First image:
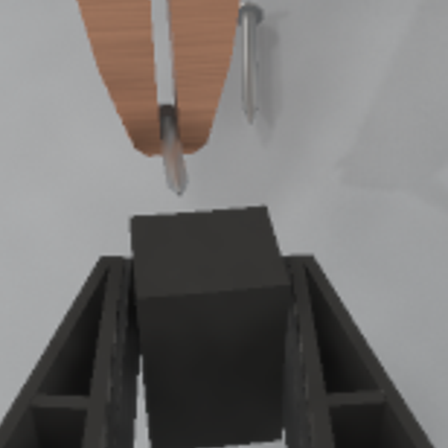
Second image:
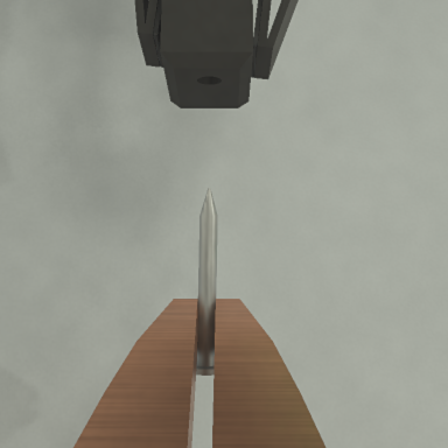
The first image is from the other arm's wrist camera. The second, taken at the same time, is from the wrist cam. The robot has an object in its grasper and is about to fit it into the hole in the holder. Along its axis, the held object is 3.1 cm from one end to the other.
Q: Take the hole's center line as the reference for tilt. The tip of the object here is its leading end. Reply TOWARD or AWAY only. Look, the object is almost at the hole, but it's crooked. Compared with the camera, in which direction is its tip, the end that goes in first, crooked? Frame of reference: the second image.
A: TOWARD
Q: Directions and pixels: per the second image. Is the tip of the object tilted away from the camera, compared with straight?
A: No
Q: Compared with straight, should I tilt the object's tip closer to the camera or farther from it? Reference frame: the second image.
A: Farther from the camera.
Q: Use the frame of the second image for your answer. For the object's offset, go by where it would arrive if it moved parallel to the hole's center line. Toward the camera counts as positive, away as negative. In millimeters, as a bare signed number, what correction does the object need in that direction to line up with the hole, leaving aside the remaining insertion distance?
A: 5
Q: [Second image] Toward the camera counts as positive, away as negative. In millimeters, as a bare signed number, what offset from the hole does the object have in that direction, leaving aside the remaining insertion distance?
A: -5
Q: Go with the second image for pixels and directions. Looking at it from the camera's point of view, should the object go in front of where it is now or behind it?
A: front
